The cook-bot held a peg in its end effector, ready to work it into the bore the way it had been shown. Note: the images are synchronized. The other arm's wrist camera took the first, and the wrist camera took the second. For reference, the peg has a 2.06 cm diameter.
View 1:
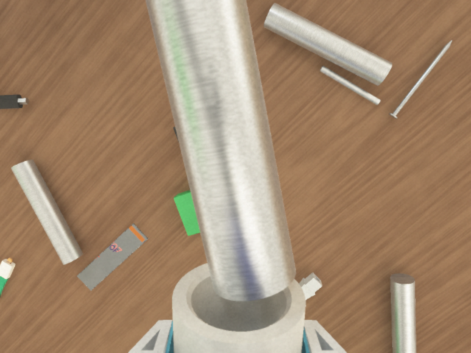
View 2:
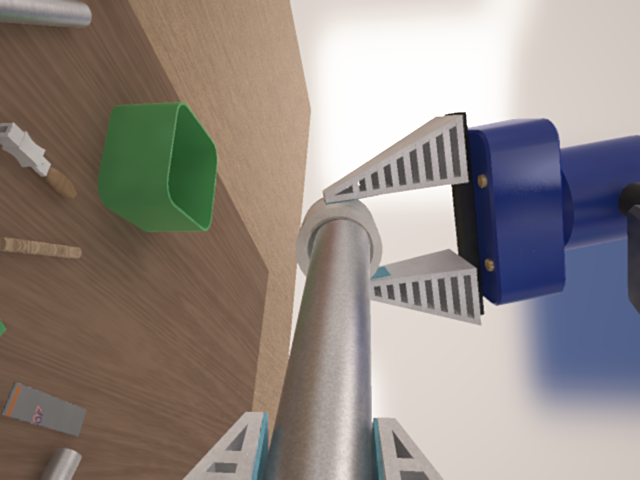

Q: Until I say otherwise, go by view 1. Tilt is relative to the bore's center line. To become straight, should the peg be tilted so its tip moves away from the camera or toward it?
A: It should be tilted so its tip moves away from the camera.
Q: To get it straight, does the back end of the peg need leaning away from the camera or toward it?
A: Toward the camera
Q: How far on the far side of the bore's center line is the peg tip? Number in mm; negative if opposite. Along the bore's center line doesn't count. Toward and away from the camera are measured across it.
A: -1.5
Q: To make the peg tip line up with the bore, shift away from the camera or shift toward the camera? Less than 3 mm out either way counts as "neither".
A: neither
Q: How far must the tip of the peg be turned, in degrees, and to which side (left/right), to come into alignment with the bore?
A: 13 degrees, left
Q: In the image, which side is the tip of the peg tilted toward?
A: Right
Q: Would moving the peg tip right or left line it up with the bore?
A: left
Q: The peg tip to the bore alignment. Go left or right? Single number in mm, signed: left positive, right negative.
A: 3.6
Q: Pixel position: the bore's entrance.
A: (239, 293)
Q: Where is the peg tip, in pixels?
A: (254, 276)
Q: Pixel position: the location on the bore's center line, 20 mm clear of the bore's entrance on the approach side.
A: (241, 221)
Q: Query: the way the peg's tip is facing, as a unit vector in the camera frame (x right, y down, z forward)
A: [0.20, 0.96, 0.18]
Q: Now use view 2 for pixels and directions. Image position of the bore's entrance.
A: (338, 250)
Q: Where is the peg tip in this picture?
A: (341, 244)
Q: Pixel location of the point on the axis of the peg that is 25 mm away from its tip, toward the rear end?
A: (338, 281)
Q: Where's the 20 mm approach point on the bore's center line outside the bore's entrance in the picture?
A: (338, 265)
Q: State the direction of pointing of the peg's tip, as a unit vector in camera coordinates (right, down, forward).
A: [0.08, -0.44, 0.89]
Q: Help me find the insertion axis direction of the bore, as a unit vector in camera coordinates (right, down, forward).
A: [0.03, -0.22, 0.98]
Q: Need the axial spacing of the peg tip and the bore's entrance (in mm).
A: 6.1
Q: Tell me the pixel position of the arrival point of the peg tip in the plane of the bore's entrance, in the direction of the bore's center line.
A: (341, 240)
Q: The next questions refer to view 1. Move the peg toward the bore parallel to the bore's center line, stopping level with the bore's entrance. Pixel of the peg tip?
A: (253, 297)
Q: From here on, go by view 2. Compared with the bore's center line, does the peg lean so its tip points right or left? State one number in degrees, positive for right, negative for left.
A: 3
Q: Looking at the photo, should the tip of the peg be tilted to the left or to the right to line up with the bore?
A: To the left.
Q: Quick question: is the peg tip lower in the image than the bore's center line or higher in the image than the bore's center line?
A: higher
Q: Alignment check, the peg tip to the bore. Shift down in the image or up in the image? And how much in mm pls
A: 3.8 mm down
